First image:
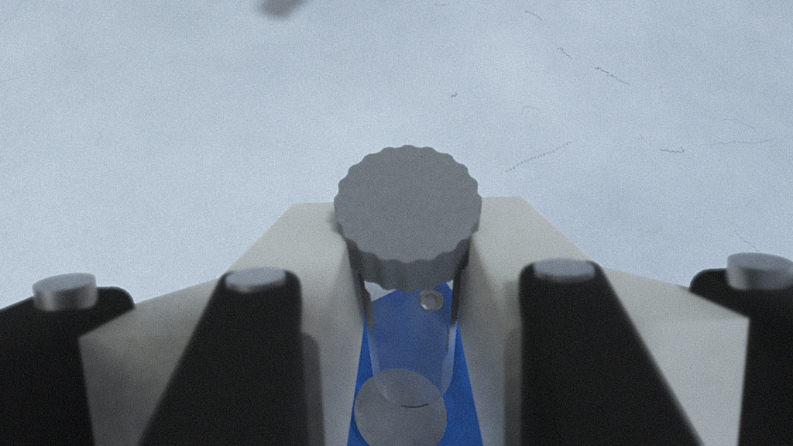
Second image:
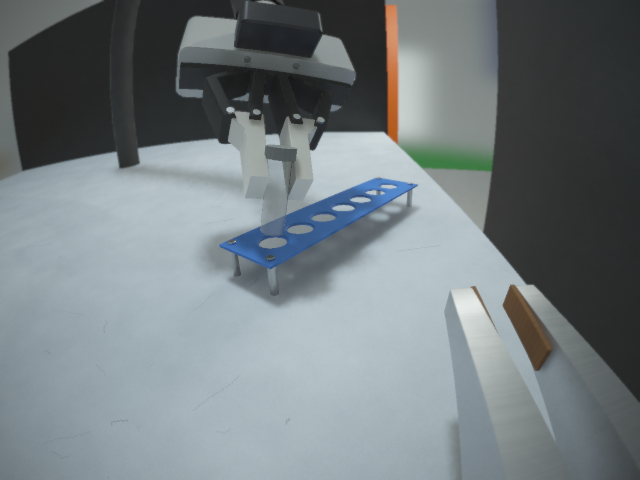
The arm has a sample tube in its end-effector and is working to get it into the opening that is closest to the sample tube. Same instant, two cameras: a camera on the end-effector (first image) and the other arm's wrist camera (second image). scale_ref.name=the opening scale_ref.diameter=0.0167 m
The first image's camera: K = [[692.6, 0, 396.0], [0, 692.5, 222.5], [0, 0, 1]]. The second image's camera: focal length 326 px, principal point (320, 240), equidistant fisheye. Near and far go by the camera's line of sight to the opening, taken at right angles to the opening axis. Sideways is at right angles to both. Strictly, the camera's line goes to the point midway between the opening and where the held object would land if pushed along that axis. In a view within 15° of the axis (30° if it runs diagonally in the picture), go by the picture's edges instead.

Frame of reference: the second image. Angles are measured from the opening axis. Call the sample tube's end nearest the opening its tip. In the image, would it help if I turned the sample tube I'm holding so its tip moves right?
Yes

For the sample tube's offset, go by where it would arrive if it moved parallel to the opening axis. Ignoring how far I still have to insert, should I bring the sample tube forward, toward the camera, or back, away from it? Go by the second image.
I should bring it back.

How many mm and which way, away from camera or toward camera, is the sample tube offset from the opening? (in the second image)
4.1 mm toward the camera.

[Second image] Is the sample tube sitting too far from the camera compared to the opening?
No

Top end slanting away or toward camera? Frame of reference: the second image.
away

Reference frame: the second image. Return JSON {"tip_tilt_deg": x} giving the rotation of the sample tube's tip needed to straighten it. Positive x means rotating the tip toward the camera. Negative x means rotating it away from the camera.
{"tip_tilt_deg": -2}

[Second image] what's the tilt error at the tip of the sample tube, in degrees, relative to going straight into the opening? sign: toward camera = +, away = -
+2°
